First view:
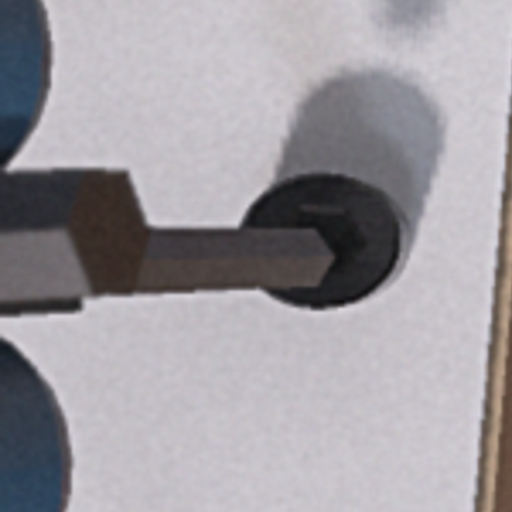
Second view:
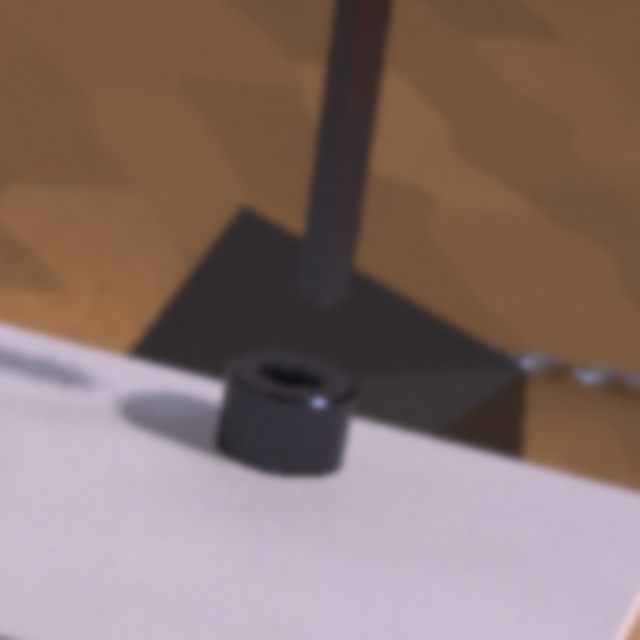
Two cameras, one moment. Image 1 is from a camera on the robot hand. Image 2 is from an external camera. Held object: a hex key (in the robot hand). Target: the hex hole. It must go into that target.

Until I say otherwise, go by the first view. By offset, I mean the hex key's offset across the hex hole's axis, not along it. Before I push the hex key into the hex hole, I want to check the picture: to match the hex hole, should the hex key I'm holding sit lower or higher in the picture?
higher

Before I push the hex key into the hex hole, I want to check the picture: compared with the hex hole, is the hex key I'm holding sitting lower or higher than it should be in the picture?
lower

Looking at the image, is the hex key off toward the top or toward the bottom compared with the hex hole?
It's off toward the bottom of the image.

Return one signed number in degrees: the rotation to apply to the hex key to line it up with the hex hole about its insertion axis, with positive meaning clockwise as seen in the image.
7

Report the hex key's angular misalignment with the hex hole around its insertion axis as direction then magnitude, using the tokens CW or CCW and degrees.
CCW 7

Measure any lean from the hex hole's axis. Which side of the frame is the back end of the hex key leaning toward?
Left
